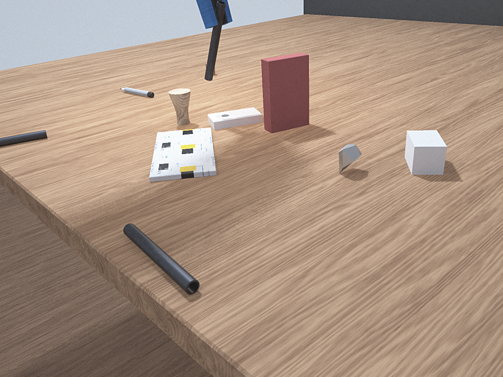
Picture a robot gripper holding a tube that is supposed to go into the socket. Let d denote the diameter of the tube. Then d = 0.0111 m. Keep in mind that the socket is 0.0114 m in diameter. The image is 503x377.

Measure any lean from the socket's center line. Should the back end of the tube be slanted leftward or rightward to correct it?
It should be slanted leftward.
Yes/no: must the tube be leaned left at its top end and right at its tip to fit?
yes
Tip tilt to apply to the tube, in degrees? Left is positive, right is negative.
-14°
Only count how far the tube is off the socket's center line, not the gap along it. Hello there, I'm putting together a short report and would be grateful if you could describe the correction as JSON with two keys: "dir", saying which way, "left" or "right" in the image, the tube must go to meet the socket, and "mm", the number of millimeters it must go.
{"dir": "right", "mm": 18}
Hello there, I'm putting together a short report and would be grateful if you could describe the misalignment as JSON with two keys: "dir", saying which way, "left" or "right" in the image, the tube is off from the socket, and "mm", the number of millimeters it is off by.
{"dir": "left", "mm": 18}
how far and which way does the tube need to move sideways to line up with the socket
18 mm right
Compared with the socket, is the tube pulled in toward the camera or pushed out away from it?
Pushed out
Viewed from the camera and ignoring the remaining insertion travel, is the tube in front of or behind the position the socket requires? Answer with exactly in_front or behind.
behind
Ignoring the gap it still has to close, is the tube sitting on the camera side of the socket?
No
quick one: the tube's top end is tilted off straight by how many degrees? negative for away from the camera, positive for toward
+16°
